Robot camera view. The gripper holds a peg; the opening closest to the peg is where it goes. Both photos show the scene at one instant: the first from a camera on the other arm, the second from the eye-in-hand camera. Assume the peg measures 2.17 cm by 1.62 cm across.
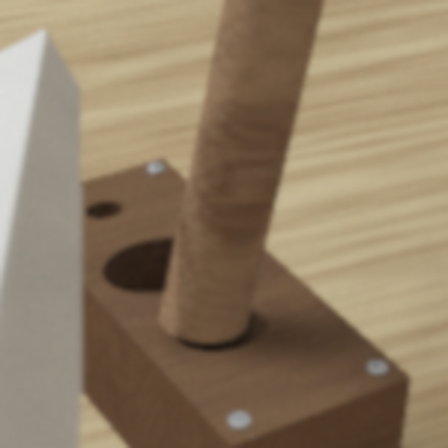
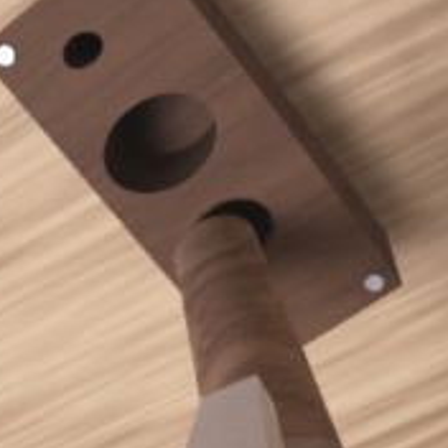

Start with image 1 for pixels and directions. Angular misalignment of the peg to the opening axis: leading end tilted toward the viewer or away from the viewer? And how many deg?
Toward, 2°
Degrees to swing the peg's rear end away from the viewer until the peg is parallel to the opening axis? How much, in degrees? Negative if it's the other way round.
-2
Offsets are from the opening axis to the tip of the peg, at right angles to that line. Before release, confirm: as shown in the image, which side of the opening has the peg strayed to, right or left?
Left
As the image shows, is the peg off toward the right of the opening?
No
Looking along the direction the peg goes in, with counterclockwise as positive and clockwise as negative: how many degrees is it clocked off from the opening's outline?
-9°
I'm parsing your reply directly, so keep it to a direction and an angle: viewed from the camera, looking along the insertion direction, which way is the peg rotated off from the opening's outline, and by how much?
clockwise 9°
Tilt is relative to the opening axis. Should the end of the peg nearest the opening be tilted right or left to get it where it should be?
right
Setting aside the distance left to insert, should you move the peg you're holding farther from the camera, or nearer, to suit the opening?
Farther
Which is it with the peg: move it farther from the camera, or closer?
Move it farther from the camera, 2.3 mm.
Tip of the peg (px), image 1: [203, 321]
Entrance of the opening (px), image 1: [221, 326]
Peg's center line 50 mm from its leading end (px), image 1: [244, 135]
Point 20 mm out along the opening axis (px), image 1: [224, 256]
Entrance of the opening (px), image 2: [232, 234]
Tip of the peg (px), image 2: [215, 248]
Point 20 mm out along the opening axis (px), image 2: [229, 267]
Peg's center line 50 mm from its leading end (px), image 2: [241, 337]
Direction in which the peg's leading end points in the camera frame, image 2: [-0.12, -0.45, 0.88]
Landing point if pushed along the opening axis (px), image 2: [215, 243]
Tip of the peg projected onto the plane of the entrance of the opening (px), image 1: [203, 331]
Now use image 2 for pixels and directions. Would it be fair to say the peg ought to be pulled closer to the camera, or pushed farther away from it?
pulled
